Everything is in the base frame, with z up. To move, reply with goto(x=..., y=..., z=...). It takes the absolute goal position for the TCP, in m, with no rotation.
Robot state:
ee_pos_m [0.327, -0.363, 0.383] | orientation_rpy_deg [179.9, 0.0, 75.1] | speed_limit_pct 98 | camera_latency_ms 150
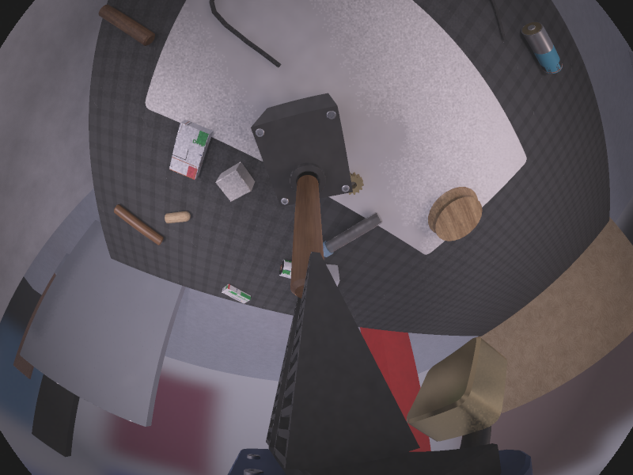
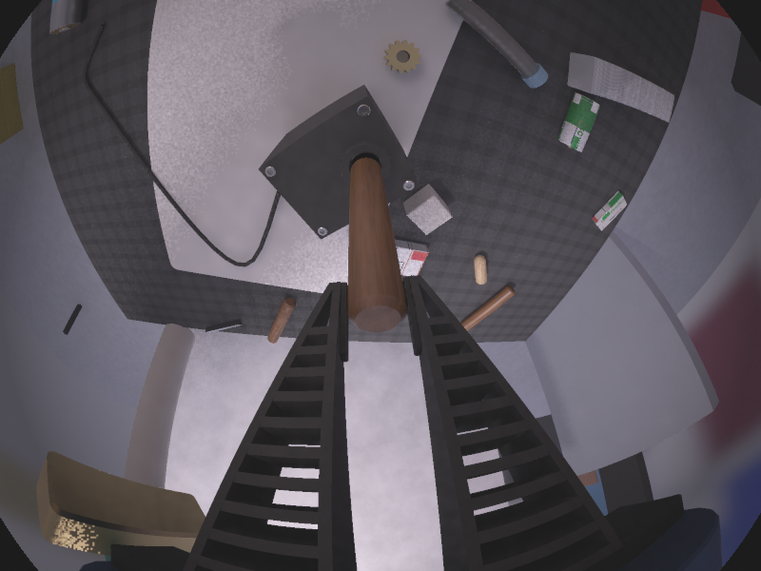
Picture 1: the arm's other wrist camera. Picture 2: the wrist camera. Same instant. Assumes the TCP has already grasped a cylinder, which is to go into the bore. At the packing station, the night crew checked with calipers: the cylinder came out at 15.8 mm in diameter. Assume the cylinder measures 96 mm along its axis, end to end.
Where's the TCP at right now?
[0.327, -0.363, 0.383]
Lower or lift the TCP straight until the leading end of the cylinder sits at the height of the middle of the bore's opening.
goto(x=0.327, y=-0.363, z=0.380)
